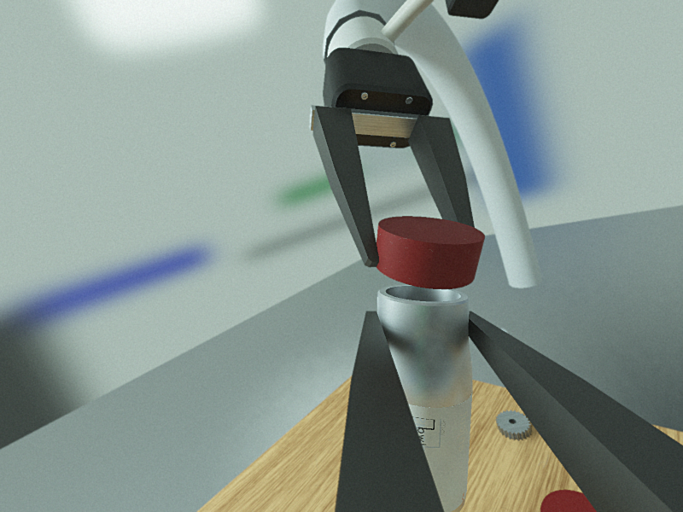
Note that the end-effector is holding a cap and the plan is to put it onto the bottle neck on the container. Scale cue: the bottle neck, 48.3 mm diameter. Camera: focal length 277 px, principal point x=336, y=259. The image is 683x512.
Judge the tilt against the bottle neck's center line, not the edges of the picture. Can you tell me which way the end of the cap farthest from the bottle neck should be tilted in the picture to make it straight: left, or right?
Left
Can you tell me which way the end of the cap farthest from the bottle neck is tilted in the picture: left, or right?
Right
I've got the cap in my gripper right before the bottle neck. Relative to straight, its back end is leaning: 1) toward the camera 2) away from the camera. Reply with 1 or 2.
1
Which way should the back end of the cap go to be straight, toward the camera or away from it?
Away from the camera, by 15°.
